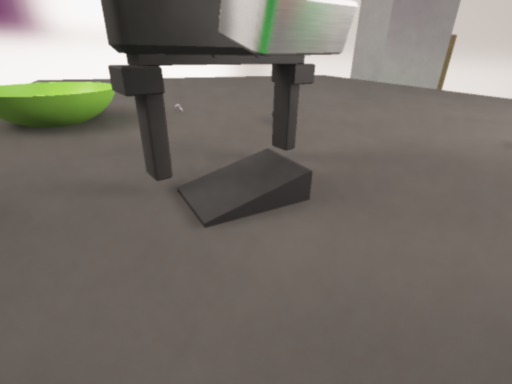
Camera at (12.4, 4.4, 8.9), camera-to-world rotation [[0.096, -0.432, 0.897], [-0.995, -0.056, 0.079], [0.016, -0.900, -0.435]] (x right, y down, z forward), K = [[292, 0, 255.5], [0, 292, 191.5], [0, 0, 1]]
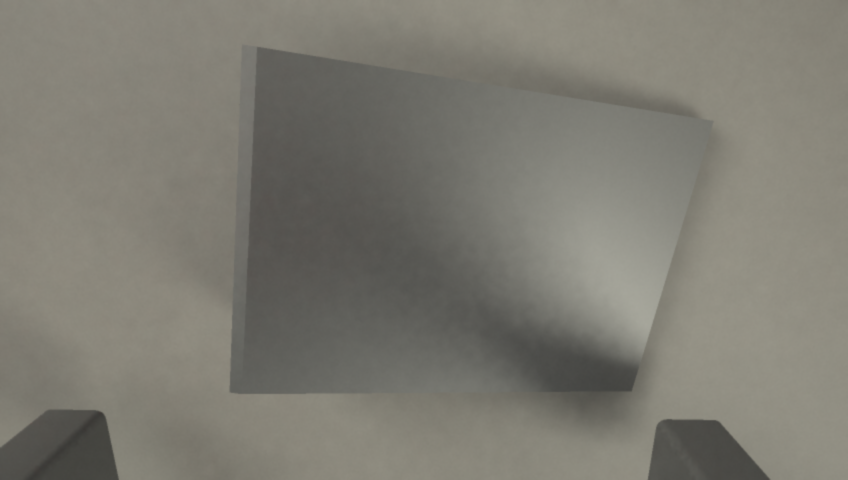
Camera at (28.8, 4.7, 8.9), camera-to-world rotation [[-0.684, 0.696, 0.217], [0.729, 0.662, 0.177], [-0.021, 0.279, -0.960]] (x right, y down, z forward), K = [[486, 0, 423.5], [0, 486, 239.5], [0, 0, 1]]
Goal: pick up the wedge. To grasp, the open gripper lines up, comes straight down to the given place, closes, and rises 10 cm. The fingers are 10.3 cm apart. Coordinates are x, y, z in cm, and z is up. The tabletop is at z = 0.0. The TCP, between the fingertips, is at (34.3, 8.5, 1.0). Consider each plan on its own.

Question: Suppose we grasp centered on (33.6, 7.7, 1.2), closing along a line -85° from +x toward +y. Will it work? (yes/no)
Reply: no

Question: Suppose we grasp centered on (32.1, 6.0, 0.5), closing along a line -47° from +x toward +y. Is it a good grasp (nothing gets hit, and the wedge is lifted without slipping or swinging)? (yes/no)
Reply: no

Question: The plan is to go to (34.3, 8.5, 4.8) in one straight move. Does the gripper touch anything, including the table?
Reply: No.
